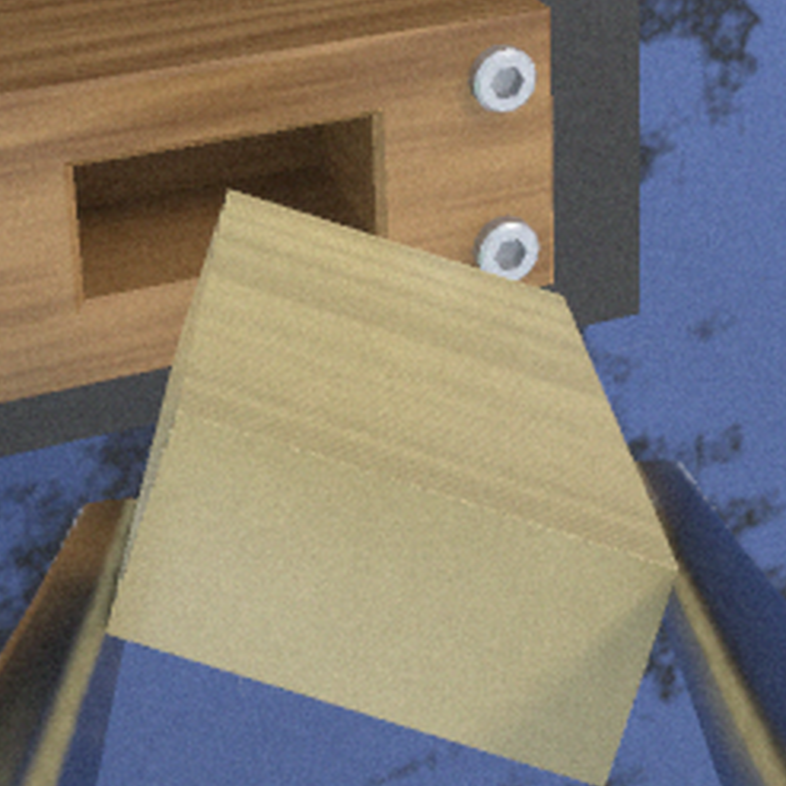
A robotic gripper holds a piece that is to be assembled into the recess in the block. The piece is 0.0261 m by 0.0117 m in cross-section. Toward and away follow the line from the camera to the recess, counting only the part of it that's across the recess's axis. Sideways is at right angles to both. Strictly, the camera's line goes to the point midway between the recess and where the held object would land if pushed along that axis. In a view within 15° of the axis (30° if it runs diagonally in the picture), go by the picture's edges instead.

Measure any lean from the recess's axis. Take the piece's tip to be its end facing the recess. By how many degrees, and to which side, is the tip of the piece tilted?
10.9° to the right

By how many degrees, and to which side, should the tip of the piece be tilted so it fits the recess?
10.9° to the left

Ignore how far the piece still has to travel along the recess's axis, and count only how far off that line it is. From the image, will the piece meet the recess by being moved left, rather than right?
Yes

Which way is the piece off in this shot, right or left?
It's off to the right.

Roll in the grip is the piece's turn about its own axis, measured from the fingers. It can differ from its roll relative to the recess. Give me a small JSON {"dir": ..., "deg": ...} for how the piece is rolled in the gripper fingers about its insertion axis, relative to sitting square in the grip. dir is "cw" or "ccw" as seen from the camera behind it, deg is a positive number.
{"dir": "cw", "deg": 22.1}

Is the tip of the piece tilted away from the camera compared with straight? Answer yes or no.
yes

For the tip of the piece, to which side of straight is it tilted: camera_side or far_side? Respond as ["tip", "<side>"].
["tip", "far_side"]

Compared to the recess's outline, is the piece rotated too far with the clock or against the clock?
with

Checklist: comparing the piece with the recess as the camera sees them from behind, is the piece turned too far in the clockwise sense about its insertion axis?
Yes

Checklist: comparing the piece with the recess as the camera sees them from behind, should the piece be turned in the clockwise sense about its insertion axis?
No
